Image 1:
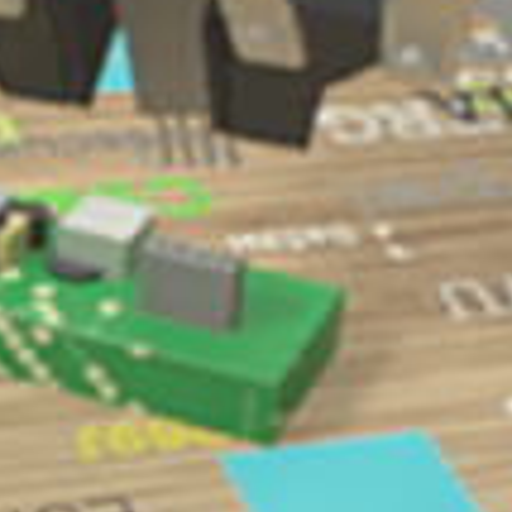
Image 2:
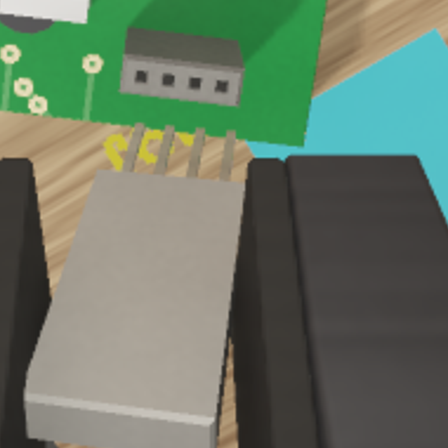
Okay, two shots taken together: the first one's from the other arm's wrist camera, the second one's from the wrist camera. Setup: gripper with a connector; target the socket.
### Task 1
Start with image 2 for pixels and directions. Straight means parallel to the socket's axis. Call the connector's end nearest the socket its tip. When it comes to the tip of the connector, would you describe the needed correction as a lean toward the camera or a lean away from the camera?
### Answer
Away
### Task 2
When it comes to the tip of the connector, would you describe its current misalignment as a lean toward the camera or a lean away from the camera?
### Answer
Toward
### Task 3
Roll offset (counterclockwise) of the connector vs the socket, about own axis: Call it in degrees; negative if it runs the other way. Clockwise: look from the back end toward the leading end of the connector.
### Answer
7
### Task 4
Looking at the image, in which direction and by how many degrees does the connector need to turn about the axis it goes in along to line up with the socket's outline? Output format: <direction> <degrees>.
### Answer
clockwise 7
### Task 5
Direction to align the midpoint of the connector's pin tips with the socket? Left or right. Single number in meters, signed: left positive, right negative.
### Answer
0.0000
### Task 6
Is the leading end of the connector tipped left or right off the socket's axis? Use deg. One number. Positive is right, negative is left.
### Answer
10
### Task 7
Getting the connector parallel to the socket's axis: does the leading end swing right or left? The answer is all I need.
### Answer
left
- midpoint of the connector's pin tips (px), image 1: (201, 165)
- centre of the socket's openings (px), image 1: (194, 251)
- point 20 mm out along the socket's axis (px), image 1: (206, 92)
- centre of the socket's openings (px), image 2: (182, 81)
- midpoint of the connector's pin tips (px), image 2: (185, 130)
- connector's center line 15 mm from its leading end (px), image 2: (155, 262)
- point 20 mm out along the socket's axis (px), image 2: (188, 179)
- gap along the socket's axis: 0.0111 m
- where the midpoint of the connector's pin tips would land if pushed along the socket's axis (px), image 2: (182, 82)
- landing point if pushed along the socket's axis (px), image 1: (194, 251)
